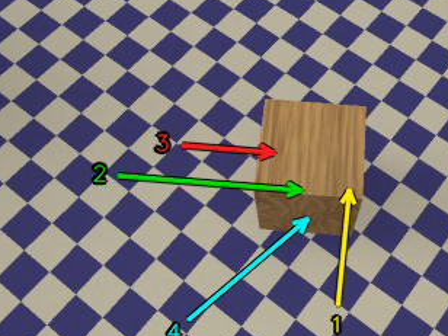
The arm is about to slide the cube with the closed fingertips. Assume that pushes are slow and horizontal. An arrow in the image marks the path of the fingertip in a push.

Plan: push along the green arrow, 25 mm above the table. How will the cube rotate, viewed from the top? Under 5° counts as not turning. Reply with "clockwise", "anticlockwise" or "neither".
anticlockwise
